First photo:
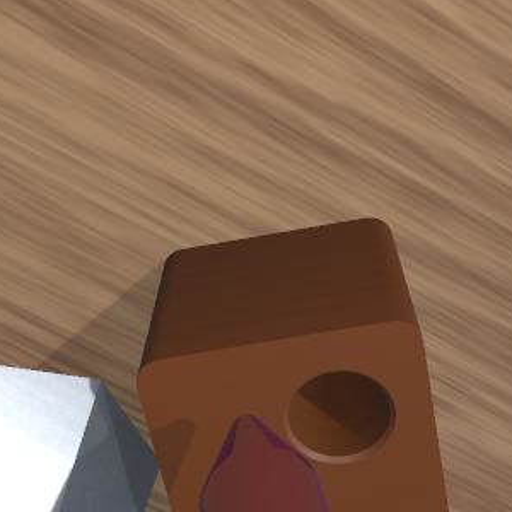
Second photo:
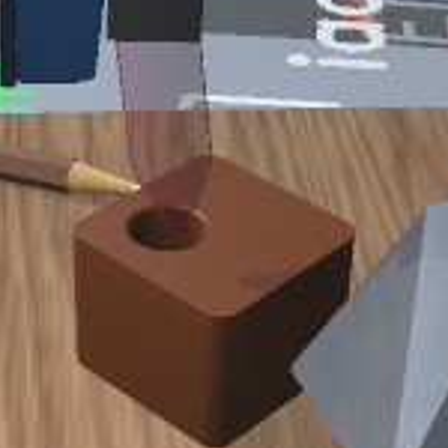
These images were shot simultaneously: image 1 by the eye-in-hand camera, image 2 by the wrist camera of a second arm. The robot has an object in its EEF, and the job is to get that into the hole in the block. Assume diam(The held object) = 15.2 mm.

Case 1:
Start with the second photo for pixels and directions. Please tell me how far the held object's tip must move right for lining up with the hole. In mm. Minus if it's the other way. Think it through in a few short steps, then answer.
Tip at (178, 228), hole at (167, 226)
Gap along the axis ≈ 10.5 mm
Pushed straight in, it lands at (178, 272)
Its miss has a component of 11.0 px right
Scale that way ≈ 5.06 px/mm
Offset = 11.0 / 5.06 = 2.2 mm
=> -2.2

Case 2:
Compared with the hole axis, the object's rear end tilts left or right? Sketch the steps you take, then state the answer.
Tip at (178, 228)
30 mm back along its center line: (162, 81)
If it were straight, that would be at (181, 88)
The difference has a component of 18.8 px left
At about 5.6 px/mm, that's 18.8 / 5.6 = 3.4 mm
Its rear end leans asin(3.4 / 30) = 7° that way, so its tip points right
=> left

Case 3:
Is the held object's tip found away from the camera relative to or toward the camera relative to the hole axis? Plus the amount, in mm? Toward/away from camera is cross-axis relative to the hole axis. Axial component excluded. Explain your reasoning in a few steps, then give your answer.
The second photo: tip at (178, 228), hole at (167, 226)
The first photo: tip at (245, 425), hole at (339, 418)
Let g be the gap along the axis, d the offset away from the second photo's camera, and s the offset to the right in the second photo
s ≈ 2.2 mm
In the second photo it looks -0.2 mm out along the axis: 0.82 g + 0.57 d = -0.2
In the first photo it looks -12.9 mm across the axis (right is positive): 0.73 d - 0.68 s = -12.9
Solving: g = 10.6 mm, d = -15.6 mm
=> toward, 15.6 mm

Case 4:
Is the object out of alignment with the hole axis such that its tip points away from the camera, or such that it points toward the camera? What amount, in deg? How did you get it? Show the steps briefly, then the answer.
If it were straight, the object would be seen about 55° from end-on
It's seen about 62° from end-on
Its rear end leans 62 - 55 = 7° away from the camera, so its tip points toward the camera
=> toward, 7°
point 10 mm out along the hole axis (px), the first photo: (345, 466)
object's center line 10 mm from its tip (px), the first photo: (256, 478)
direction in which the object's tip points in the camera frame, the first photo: [-0.18, -0.29, 0.94]
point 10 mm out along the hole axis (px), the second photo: (168, 185)
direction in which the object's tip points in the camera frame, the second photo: [0.12, 0.86, 0.49]
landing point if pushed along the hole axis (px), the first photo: (247, 377)

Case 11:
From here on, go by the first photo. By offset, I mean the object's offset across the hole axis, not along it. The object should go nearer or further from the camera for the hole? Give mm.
Further, 8.0 mm.

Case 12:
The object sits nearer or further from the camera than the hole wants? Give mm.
Nearer, 8.0 mm.
